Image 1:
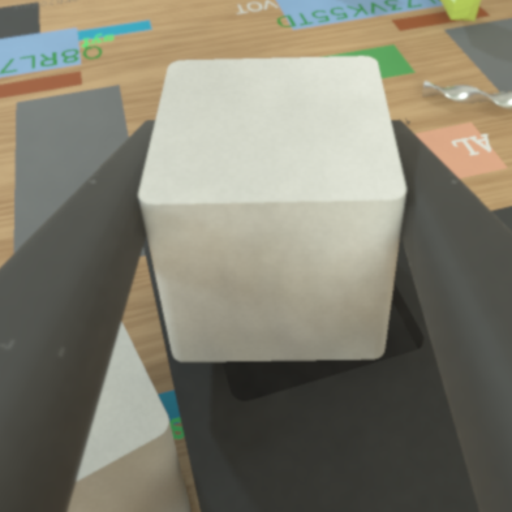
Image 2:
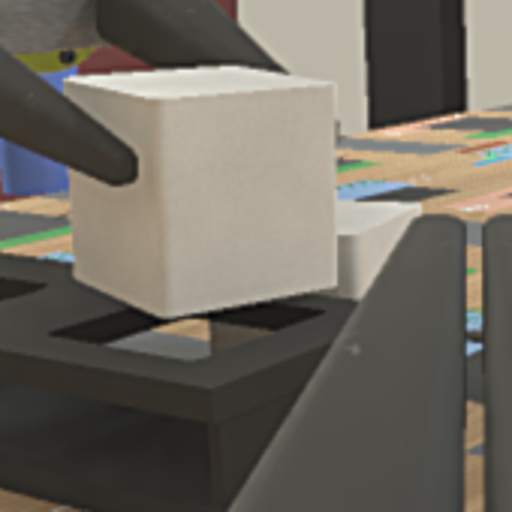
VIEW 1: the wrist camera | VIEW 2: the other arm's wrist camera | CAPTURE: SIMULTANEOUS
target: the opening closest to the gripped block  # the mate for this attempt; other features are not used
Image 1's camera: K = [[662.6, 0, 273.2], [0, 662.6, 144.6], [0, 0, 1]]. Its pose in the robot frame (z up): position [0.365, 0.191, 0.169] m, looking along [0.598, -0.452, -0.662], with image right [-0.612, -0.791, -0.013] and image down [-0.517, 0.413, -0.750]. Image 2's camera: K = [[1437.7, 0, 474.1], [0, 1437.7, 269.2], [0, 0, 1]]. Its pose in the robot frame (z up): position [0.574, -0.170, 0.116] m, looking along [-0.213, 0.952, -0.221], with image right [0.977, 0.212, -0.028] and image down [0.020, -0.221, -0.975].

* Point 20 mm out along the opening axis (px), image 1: (302, 239)
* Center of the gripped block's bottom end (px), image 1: (277, 275)

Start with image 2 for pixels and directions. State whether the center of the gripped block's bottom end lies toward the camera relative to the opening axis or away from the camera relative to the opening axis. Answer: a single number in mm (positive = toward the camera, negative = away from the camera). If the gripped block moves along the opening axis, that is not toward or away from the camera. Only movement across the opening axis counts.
-4
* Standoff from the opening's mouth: 9 mm
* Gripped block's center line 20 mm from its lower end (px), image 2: (202, 195)
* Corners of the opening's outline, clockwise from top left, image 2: (40, 334), (185, 290), (331, 311), (193, 361)
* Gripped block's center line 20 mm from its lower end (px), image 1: (275, 216)
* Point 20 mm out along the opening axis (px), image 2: (183, 237)
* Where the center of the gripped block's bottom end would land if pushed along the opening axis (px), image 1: (278, 297)

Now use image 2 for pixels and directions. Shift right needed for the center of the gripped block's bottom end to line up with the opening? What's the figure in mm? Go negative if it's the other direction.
-4

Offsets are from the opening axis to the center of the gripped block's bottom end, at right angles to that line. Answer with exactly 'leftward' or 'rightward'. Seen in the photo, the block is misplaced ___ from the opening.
rightward
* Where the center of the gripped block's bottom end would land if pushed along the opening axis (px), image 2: (208, 316)

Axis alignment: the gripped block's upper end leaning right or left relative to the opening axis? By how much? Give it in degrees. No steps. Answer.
Right, 2°

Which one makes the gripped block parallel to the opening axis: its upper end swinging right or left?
Left
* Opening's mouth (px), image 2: (189, 322)
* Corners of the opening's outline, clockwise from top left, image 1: (189, 245), (351, 206), (429, 346), (234, 405)

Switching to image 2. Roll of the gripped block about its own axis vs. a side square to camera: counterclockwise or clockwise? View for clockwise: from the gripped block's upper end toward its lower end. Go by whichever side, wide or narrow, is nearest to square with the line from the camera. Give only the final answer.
Counterclockwise

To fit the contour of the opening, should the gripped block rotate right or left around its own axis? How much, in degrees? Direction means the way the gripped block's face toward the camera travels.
Right, 17°
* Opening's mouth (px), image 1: (301, 292)
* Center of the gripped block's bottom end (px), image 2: (205, 280)

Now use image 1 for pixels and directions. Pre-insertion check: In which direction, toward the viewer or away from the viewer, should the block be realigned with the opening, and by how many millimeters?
Away from the viewer, 2 mm

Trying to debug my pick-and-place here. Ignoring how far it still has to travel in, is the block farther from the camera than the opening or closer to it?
Closer
